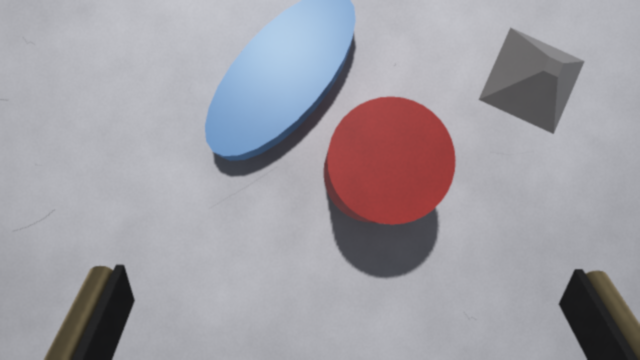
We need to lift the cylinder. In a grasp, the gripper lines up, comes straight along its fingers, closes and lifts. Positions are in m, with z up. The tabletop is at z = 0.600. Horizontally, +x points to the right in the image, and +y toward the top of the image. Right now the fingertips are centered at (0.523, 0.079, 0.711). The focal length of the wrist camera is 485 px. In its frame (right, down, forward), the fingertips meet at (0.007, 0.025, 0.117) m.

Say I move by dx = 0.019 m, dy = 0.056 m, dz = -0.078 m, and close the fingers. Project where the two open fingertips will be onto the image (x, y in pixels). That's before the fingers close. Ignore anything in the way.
(252, 117) and (506, 121)

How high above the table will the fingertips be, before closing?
0.032 m

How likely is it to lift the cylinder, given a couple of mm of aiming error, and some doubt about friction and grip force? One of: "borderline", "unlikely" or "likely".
likely

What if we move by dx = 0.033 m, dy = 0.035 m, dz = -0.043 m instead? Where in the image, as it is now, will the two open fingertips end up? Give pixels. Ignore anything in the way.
(279, 157) and (588, 162)

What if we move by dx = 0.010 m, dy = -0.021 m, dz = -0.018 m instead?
(188, 351) and (569, 353)
